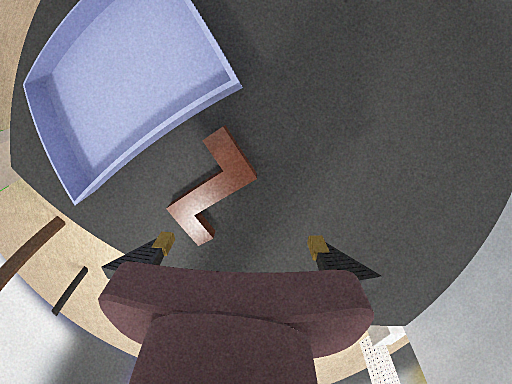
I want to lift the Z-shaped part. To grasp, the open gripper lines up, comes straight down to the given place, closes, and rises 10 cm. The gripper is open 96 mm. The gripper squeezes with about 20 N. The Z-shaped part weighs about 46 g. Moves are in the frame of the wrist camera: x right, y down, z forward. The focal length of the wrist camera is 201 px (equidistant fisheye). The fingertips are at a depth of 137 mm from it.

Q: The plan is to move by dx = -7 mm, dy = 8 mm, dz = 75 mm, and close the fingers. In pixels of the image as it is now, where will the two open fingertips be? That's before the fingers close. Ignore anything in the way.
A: [195, 229] and [283, 231]

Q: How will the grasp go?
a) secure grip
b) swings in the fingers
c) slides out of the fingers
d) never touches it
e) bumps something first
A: e

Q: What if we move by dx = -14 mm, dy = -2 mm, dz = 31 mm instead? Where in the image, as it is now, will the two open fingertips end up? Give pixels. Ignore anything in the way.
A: [173, 226] and [282, 229]

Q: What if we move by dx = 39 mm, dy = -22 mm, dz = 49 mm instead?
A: [234, 203] and [333, 203]

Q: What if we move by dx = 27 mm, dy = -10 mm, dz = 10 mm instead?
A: [212, 221] and [337, 222]
